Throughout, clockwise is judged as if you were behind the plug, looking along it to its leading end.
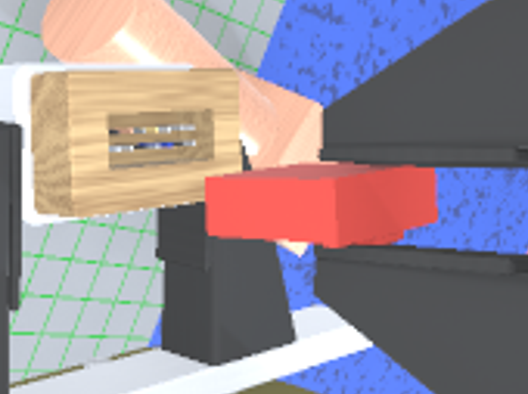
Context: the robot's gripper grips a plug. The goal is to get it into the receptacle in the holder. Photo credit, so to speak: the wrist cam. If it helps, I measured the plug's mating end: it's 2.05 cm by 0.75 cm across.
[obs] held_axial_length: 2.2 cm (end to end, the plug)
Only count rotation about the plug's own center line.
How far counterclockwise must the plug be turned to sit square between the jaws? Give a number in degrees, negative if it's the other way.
-9

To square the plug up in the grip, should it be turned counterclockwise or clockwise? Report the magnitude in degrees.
Clockwise, 9°
